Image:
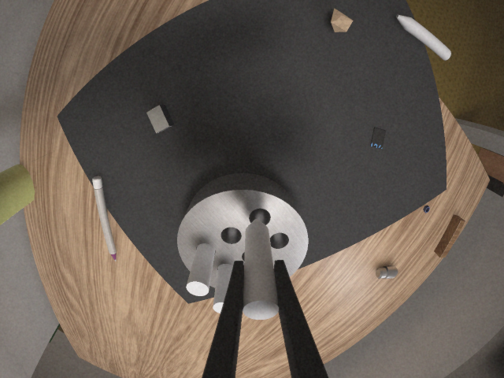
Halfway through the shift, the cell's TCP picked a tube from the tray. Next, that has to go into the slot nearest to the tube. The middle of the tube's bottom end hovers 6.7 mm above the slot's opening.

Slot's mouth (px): (259, 218)
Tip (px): (256, 221)
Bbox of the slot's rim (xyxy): [249, 208, 270, 227]
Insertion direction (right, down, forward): [-0.04, -0.39, 0.92]
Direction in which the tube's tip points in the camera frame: [-0.01, -0.39, 0.92]
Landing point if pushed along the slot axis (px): (256, 217)
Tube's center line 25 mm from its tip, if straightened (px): (258, 239)
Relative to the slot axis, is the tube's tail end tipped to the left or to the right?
Left
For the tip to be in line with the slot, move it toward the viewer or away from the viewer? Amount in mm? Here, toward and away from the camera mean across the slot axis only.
1 mm away
